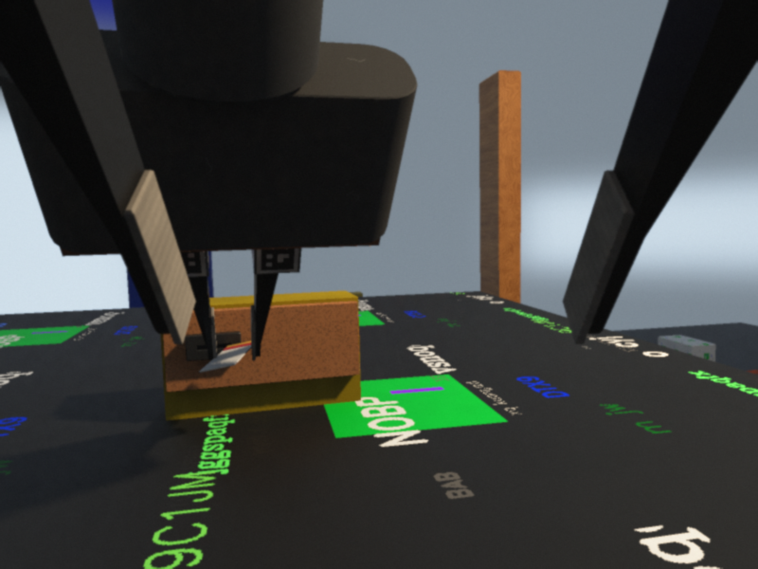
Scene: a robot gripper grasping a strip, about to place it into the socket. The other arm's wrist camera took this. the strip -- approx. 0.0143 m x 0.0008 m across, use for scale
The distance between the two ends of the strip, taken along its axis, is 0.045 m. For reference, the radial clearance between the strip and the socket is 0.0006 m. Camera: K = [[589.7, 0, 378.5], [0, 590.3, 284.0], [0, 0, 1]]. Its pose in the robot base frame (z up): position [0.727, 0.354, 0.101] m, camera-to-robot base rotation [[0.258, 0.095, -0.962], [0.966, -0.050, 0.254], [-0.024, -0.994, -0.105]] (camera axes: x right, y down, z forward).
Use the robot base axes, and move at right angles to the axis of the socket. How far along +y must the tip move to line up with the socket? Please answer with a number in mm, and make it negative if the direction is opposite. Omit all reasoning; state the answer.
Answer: -13.3

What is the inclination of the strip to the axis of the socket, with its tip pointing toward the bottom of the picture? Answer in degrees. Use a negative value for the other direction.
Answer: -1

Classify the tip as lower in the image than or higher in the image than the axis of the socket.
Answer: Higher

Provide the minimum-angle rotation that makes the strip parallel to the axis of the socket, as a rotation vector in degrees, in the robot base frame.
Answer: [0, -1, 15]

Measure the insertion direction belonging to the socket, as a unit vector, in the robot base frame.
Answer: [-1.00, 0.00, 0.00]

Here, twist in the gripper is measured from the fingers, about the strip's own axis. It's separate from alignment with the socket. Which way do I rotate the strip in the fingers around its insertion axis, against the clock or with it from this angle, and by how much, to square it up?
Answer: With the clock, 11°

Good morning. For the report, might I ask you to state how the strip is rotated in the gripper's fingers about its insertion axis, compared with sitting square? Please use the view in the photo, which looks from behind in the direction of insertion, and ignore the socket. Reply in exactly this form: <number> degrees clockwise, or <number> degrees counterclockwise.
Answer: 11 degrees counterclockwise

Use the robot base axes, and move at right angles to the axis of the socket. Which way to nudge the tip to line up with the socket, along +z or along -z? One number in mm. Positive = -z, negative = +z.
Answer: 1.7

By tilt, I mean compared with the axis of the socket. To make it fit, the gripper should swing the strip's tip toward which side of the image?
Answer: Left

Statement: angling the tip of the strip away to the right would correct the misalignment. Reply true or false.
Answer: false

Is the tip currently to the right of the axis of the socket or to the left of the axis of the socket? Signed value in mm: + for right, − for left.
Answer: 13.3

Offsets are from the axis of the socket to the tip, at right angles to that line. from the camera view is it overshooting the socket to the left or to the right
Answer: to the right

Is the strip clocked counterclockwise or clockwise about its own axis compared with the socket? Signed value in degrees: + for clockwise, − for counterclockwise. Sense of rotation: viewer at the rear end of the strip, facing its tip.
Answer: -11

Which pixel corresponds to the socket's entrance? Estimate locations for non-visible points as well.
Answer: [213, 346]

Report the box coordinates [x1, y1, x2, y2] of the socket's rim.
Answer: [196, 343, 230, 350]

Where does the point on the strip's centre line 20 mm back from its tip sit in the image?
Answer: [232, 353]

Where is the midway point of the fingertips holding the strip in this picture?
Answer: [234, 354]

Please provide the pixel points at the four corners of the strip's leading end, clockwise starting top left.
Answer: [227, 345], [257, 339], [258, 341], [228, 347]

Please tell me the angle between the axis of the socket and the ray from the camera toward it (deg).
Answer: 11

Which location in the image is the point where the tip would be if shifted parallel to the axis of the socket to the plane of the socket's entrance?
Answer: [242, 341]
